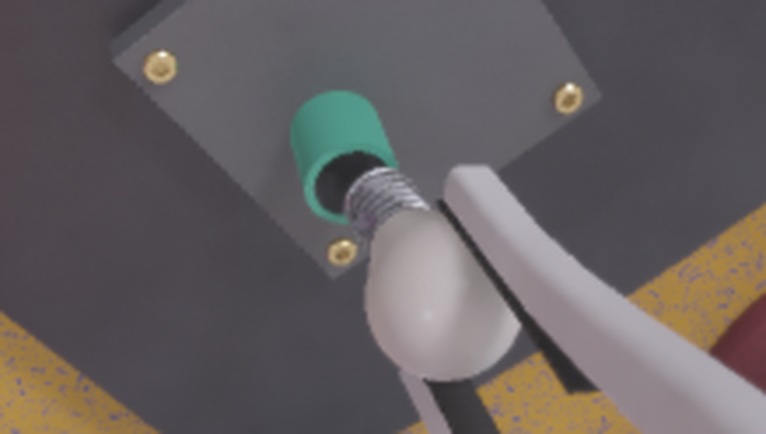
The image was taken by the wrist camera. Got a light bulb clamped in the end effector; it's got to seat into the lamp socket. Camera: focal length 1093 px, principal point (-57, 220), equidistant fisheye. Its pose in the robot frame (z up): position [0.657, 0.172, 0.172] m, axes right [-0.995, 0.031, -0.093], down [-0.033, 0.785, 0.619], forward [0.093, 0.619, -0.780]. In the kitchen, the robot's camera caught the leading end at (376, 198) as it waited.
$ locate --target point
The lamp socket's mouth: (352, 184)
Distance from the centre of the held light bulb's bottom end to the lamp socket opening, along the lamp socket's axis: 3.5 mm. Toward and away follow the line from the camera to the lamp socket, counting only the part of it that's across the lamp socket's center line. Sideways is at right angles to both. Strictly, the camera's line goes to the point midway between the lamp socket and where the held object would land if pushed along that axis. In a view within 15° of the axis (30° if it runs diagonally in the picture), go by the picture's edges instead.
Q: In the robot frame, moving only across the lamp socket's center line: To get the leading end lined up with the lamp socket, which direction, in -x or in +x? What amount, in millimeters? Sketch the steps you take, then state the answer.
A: Move right ≈ -2.9 mm, along [-0.89, -0.45, 0.00]
Move away from the camera ≈ -1.4 mm, along [-0.45, 0.89, 0.00]
x: -2.9 × -0.89 + -1.4 × -0.45 = 3.2 mm
=> +x, 3.2 mm
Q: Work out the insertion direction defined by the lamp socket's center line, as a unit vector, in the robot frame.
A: [0.00, 0.00, -1.00]
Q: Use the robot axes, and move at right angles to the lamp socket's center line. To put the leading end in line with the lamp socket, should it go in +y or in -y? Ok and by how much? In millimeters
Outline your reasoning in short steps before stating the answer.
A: Move right ≈ -2.9 mm, along [-0.89, -0.45, 0.00]
Move away from the camera ≈ -1.4 mm, along [-0.45, 0.89, 0.00]
y: -2.9 × -0.45 + -1.4 × 0.89 = 0.1 mm
=> +y, 0.1 mm
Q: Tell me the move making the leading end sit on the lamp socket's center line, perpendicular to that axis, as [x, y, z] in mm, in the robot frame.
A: [3.2, 0.1, 0.0]
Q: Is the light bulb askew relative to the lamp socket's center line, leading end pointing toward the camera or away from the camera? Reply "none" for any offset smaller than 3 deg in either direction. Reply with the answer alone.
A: none
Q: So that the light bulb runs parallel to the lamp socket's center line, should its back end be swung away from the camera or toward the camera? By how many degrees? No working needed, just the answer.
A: 0 deg
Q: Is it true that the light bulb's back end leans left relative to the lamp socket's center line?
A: No
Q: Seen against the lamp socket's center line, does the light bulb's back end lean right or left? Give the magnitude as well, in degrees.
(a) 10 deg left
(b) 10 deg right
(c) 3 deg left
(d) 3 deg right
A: b
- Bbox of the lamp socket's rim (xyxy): [313, 151, 391, 216]
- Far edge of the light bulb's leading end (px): (385, 224)
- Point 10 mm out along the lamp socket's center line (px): (365, 223)
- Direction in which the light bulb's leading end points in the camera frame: [-0.07, -0.55, 0.83]
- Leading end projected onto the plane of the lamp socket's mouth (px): (371, 184)
